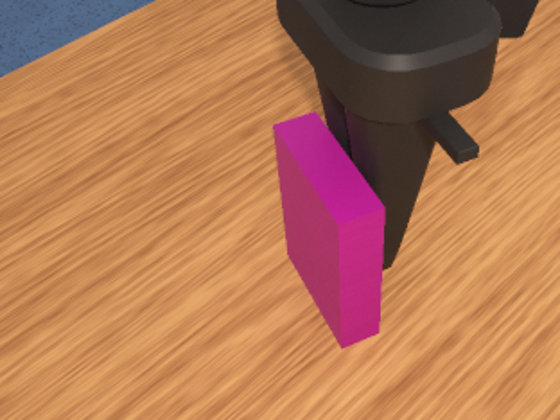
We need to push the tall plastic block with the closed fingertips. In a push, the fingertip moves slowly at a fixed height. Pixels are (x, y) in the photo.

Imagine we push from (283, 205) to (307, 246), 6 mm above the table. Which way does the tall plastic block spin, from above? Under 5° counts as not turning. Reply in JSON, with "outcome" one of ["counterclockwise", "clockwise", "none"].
{"outcome": "none"}
